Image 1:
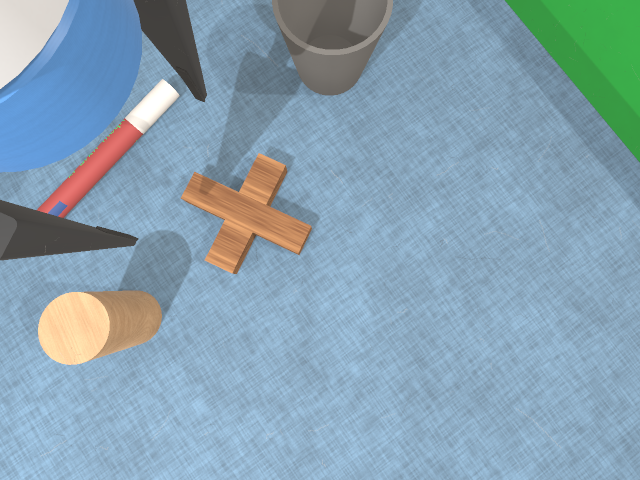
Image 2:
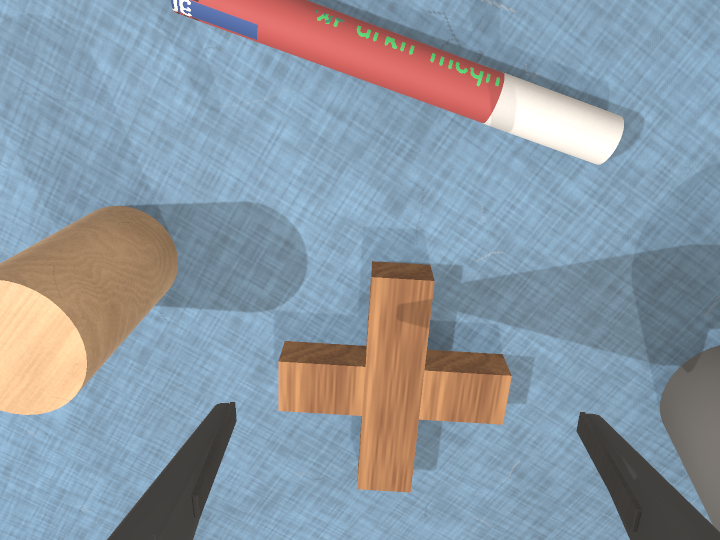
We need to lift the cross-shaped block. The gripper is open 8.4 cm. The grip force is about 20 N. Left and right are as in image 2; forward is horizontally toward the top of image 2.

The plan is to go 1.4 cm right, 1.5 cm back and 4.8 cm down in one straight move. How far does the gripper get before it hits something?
All the way
